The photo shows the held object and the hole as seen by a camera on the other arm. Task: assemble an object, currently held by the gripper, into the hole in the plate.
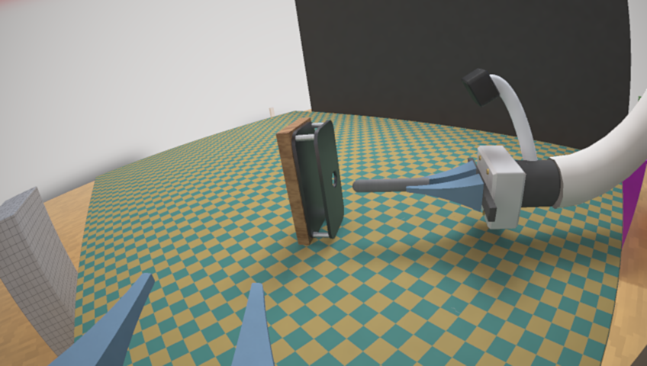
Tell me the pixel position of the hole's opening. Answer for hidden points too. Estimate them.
(334, 178)
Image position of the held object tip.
(352, 186)
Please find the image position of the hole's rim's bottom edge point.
(335, 186)
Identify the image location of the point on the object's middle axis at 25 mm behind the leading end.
(379, 185)
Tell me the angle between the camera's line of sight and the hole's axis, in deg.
74
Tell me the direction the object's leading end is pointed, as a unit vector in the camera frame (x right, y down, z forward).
[-0.96, 0.03, 0.29]
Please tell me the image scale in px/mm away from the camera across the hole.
0.3
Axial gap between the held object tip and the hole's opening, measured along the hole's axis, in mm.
20 mm
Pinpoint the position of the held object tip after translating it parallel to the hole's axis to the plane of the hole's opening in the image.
(331, 186)
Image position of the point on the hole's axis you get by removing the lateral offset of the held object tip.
(354, 178)
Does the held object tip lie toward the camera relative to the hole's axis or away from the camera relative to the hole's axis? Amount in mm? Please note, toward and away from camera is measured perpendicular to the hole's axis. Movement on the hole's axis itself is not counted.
Hard to tell from this view: somewhere between 14 mm toward and 2 mm away. I'd look again from closer, or from another side.
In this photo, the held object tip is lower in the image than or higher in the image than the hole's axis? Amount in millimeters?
7 mm lower
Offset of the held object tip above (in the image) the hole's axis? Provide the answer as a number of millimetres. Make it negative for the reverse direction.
-7
